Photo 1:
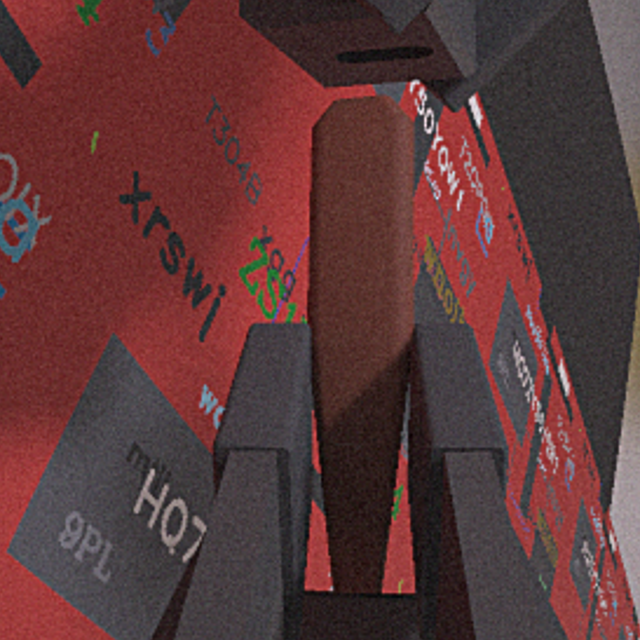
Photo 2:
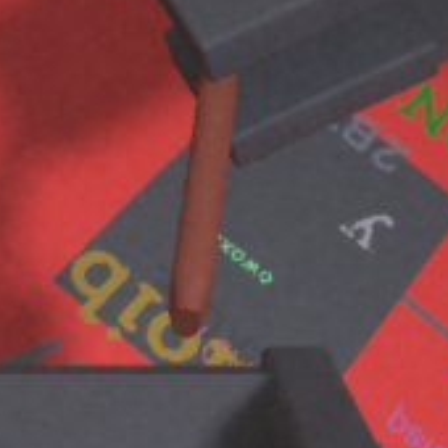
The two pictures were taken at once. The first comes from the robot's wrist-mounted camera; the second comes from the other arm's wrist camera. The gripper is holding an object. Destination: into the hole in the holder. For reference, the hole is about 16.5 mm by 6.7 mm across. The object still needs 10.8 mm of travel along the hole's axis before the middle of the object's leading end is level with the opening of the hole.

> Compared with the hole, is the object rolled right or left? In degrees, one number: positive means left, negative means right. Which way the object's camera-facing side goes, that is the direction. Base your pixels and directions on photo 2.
+0.4
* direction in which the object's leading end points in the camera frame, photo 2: [-0.16, 0.92, -0.36]
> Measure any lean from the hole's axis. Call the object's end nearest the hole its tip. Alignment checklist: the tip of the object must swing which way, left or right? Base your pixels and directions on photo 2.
right
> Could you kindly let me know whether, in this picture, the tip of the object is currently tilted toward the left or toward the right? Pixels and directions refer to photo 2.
The tip is tilted toward the left.
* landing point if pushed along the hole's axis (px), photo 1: (361, 33)
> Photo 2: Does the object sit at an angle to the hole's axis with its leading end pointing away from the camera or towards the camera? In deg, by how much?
away, 1.0°
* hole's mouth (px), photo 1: (384, 54)
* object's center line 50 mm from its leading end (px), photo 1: (358, 438)
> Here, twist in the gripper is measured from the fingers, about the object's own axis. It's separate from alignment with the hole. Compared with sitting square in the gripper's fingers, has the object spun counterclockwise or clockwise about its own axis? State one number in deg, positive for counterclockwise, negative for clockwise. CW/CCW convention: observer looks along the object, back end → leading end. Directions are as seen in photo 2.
+14.9
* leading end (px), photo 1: (362, 101)
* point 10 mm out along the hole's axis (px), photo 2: (100, 326)
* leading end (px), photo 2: (186, 323)
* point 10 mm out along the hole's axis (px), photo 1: (384, 113)
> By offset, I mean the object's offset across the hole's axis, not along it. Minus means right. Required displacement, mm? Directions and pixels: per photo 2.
11 mm
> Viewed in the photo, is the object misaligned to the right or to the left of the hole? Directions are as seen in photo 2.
Right
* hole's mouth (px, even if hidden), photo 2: (100, 397)
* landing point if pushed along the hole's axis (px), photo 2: (188, 398)
